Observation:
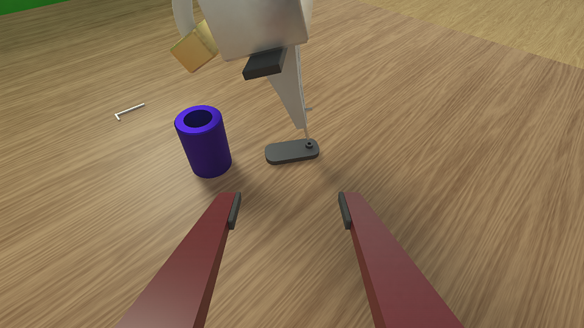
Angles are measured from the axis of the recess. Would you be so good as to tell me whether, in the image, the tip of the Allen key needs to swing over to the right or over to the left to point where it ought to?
It needs to swing 16.2° over to the left.
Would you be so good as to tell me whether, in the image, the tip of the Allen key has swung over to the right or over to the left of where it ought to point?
It has swung 16.2° over to the right.
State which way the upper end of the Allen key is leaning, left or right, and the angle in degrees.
Left, 16.2 degrees
